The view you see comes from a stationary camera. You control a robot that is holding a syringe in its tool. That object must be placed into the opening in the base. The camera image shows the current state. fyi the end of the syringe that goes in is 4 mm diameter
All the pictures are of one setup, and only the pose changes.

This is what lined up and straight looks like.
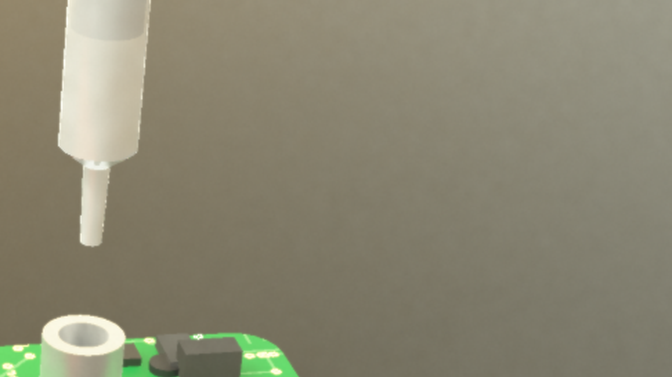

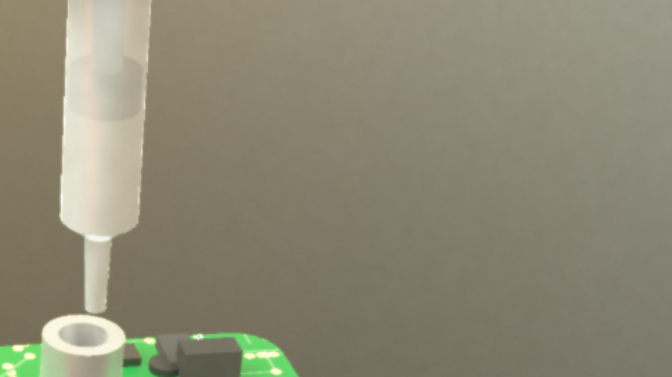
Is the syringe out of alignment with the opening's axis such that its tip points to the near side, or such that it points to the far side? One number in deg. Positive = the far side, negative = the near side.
+2

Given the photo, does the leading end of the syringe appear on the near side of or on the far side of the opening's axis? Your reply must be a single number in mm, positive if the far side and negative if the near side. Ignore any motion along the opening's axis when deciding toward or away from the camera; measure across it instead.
+0.6

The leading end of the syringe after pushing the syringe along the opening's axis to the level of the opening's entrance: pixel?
(93, 333)

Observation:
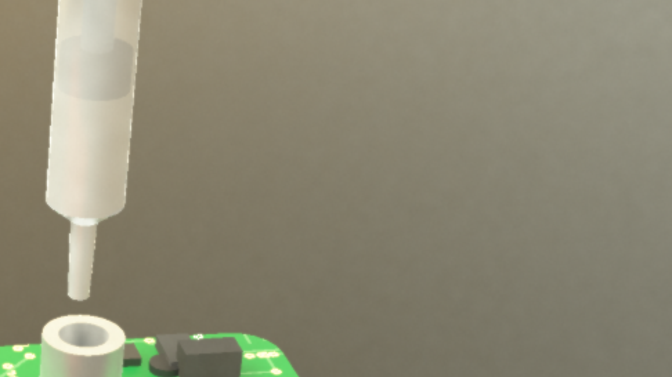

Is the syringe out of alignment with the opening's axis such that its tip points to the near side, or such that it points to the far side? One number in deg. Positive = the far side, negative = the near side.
0

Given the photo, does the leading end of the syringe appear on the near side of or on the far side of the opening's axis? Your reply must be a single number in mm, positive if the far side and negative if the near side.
-1.2

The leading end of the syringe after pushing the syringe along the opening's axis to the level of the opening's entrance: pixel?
(75, 338)

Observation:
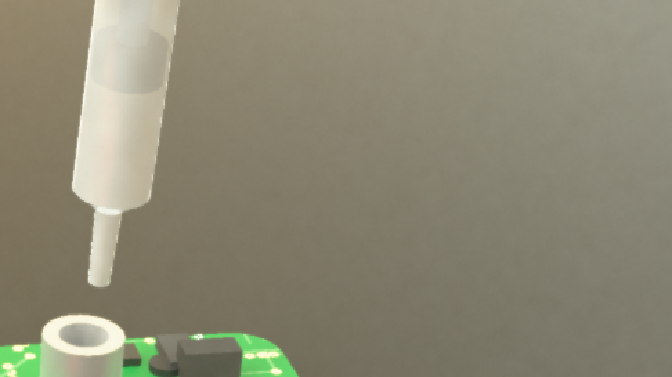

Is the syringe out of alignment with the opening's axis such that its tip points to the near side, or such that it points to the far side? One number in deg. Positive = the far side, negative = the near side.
+3

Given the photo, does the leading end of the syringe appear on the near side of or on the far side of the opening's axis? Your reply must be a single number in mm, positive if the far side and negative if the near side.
+0.2

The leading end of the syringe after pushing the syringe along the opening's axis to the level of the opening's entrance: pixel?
(94, 334)

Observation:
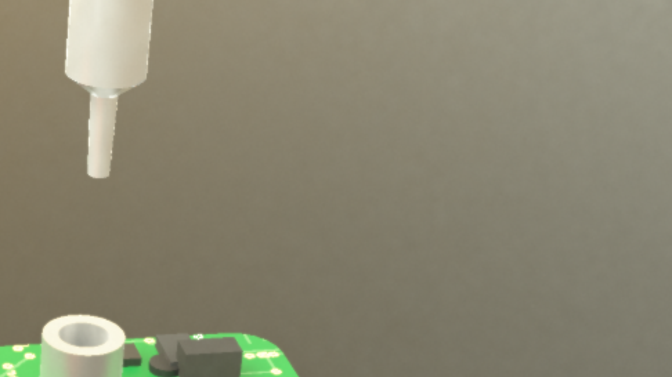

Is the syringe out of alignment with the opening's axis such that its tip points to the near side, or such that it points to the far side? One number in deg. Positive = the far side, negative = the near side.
0

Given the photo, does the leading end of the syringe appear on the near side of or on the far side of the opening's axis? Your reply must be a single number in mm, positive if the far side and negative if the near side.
-1.5

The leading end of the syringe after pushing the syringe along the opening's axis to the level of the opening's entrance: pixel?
(85, 339)

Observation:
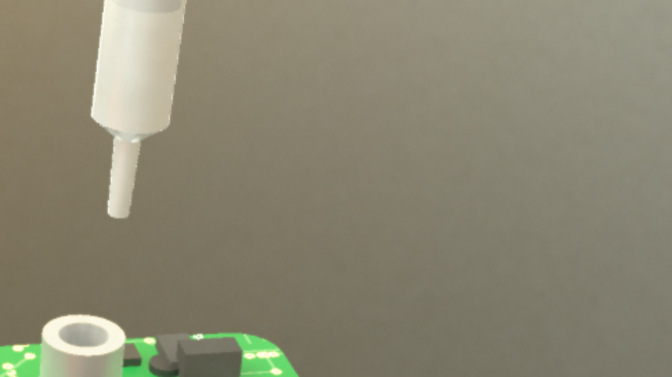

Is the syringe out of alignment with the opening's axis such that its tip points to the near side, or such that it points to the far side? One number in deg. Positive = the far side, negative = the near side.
-1

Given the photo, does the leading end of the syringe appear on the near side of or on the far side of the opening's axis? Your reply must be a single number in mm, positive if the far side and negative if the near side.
+6.0

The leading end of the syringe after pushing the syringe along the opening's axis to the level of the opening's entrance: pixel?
(109, 318)

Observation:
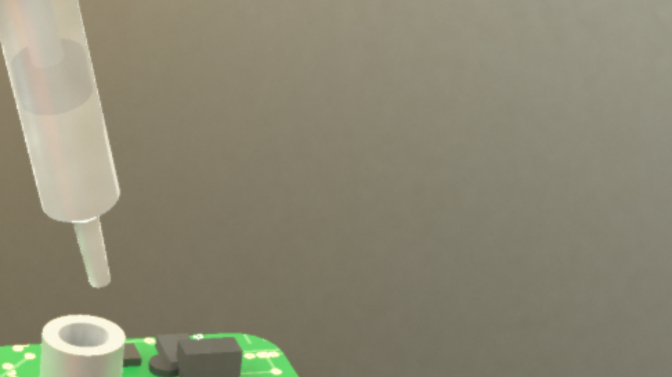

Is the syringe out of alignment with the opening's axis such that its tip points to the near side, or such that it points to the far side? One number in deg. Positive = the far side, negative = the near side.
+11

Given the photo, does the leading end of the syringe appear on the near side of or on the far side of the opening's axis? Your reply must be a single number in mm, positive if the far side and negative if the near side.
+0.5

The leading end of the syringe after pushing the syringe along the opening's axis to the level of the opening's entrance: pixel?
(96, 334)
